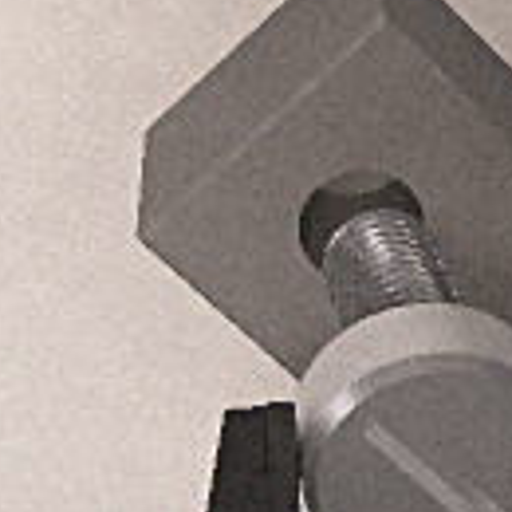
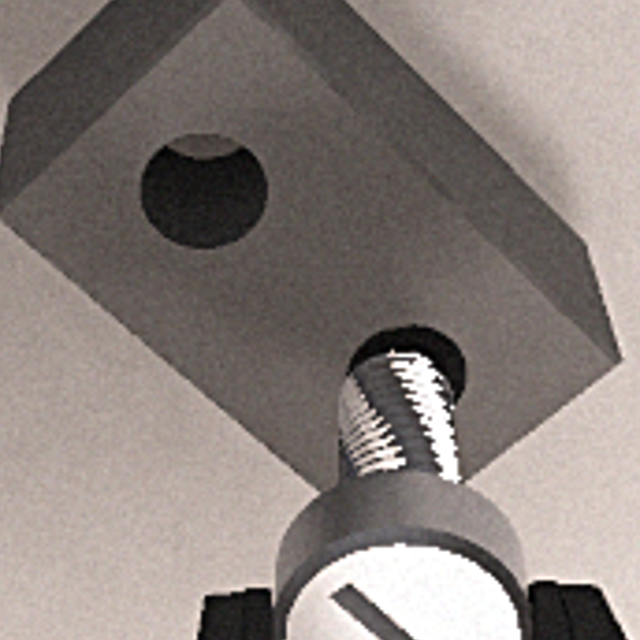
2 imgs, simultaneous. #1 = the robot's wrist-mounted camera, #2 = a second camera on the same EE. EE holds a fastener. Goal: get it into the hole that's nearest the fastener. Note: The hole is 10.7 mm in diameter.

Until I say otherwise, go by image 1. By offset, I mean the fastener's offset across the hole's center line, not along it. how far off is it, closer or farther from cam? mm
farther, 0.9 mm

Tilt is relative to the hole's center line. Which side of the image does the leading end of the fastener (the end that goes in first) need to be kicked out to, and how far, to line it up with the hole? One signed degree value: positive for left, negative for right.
-3°

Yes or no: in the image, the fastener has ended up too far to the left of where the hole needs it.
No

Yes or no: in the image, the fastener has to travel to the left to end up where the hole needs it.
Yes

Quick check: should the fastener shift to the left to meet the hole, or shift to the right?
It should shift to the left.
